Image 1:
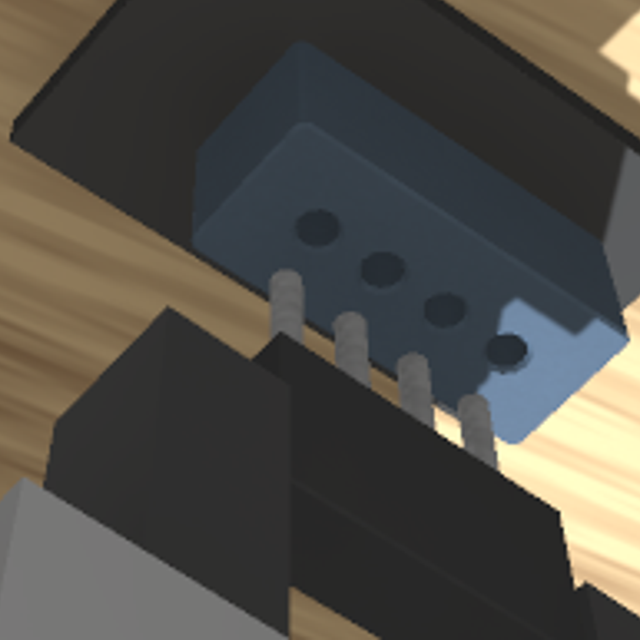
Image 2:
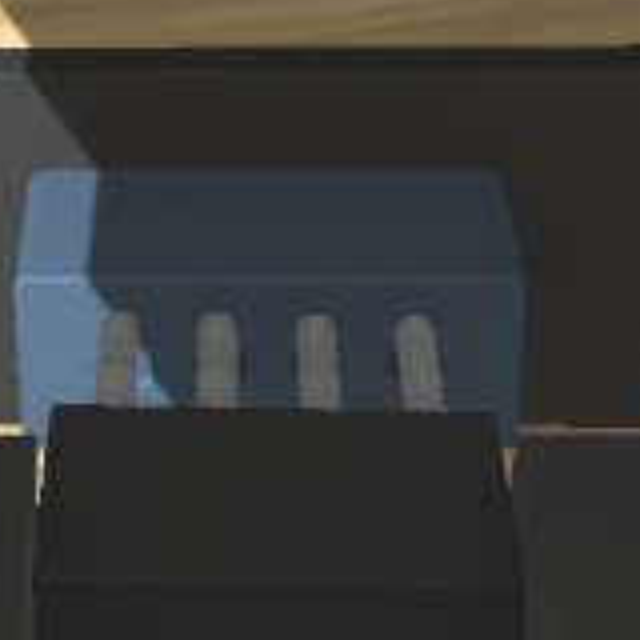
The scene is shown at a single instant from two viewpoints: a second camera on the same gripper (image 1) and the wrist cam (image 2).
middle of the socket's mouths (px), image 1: [414, 293]
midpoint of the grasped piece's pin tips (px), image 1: [381, 345]
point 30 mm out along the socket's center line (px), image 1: [443, 534]
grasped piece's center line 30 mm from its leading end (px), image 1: [403, 596]
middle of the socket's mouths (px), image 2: [269, 367]
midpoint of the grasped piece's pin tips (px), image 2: [266, 329]
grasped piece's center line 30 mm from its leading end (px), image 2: [276, 623]
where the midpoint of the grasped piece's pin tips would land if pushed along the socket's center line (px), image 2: [265, 313]
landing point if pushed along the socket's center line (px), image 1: [380, 331]
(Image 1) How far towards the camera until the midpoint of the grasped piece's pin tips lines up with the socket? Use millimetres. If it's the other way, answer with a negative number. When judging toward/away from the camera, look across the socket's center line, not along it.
4.2
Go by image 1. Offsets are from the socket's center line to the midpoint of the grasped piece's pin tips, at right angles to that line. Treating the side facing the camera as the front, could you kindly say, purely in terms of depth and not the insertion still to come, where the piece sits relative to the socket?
Behind it
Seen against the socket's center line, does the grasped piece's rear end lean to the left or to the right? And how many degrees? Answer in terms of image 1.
0°
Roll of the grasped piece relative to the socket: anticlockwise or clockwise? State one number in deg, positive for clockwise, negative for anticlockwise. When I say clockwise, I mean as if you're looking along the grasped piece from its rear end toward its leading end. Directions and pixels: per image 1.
1
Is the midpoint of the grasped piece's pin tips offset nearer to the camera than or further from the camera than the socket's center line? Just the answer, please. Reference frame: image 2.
nearer
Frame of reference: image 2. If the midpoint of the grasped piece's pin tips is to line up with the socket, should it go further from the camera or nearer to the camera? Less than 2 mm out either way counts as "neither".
further
